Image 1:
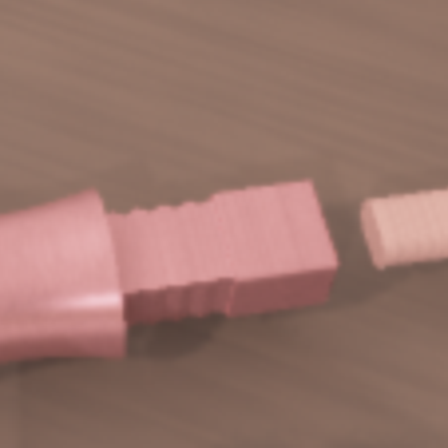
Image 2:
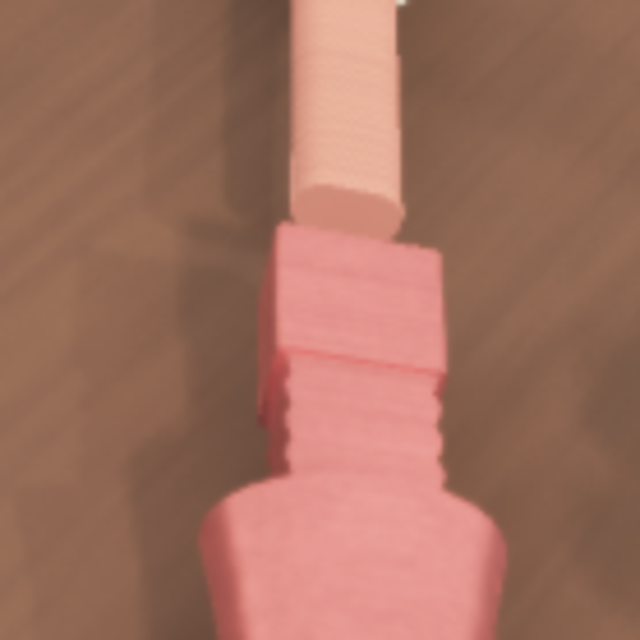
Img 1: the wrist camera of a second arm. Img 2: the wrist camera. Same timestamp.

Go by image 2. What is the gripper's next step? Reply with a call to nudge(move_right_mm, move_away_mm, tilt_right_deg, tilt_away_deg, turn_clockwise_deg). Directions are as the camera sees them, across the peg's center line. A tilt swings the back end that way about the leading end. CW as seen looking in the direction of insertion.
nudge(-0.1, 0.0, -1, 0, 0)
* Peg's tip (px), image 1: [372, 233]
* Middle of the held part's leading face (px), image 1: [319, 241]
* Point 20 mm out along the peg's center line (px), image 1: [221, 254]
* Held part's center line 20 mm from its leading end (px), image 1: [167, 263]
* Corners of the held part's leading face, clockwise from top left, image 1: [311, 177], [339, 264], [326, 304], [300, 220]
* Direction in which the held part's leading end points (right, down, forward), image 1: [0.98, -0.15, 0.12]
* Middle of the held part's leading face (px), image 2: [348, 277]
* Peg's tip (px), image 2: [346, 214]
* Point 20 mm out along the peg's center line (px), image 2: [348, 397]
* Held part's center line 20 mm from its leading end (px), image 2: [353, 469]
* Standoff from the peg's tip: 7.1 mm
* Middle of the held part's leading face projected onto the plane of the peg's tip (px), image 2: [347, 214]
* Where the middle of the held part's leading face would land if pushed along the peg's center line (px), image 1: [372, 234]
